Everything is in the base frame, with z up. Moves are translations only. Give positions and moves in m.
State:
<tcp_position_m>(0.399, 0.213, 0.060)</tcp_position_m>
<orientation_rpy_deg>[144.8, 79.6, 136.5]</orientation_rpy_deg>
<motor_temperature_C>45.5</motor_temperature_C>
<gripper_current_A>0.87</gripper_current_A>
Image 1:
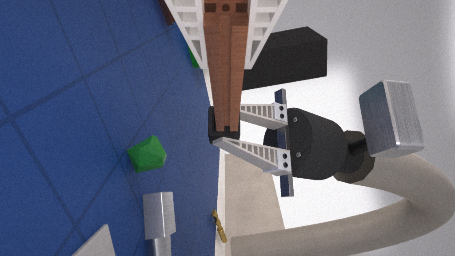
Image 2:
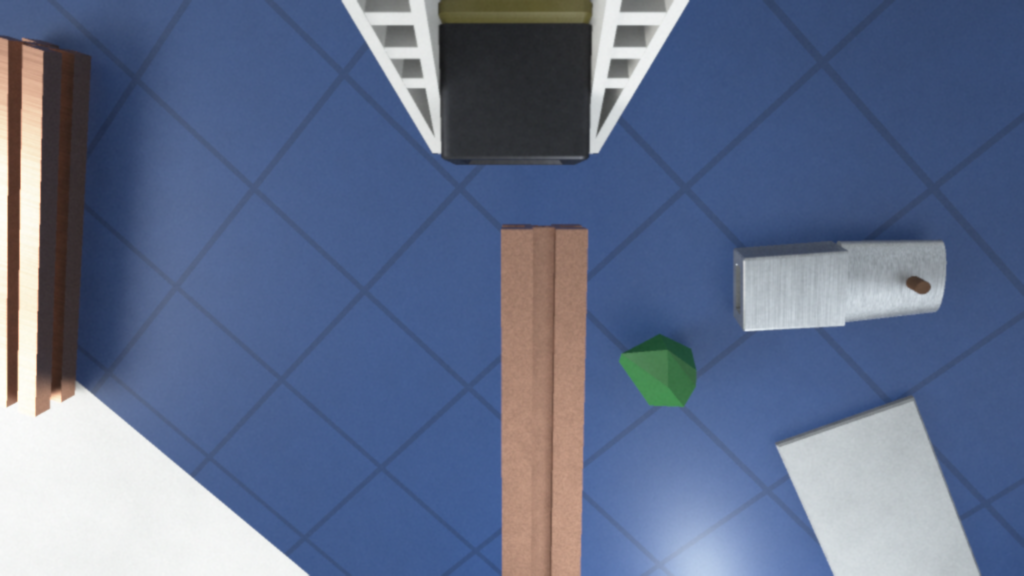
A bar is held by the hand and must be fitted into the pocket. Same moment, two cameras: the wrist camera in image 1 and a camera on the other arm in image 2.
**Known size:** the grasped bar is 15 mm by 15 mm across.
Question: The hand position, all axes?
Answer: (0.399, 0.213, 0.060)

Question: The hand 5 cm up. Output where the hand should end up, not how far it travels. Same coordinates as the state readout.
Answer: (0.399, 0.213, 0.110)

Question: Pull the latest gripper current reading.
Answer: 0.87 A
